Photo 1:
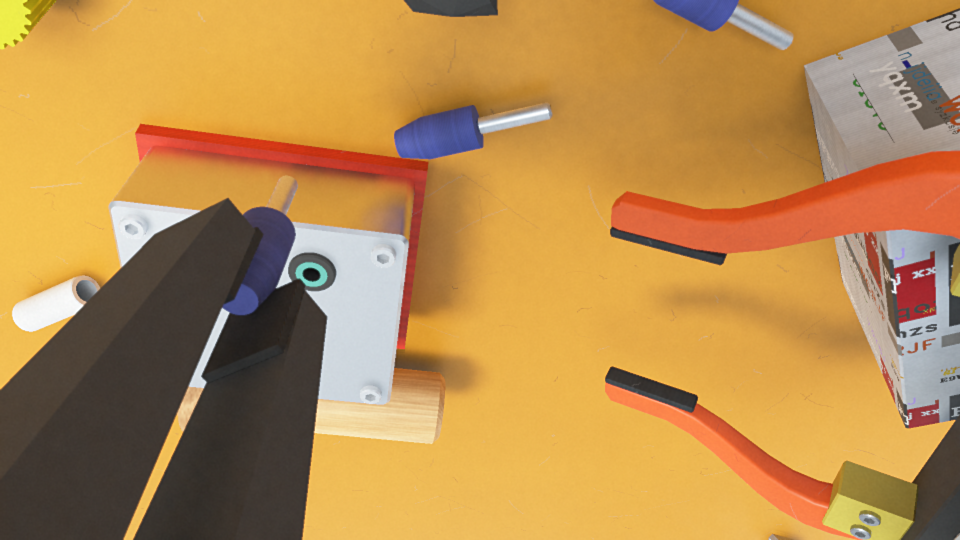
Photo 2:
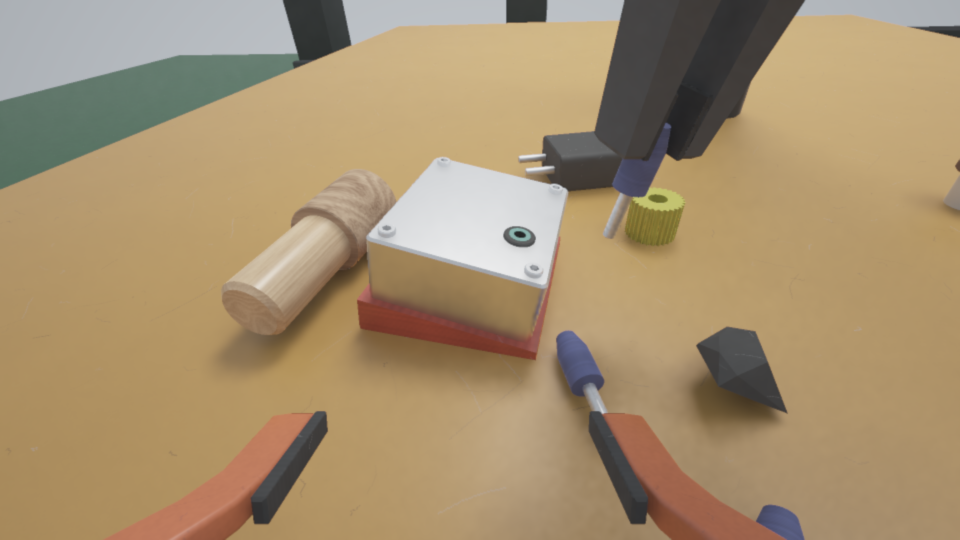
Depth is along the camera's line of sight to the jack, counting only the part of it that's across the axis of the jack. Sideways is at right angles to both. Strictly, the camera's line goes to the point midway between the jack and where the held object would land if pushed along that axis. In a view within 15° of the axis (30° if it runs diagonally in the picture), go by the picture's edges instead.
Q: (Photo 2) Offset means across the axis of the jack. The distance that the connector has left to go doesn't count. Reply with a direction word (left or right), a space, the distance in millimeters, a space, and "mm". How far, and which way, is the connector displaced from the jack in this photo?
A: right 28 mm
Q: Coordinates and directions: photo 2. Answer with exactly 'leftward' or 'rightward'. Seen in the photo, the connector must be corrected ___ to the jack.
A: leftward
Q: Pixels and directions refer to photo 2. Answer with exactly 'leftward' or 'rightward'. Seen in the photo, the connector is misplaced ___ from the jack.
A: rightward
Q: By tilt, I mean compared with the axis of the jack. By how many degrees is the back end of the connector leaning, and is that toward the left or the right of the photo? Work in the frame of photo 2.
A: 2°, toward the right.
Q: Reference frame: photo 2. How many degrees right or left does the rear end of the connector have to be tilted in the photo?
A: 2° left.
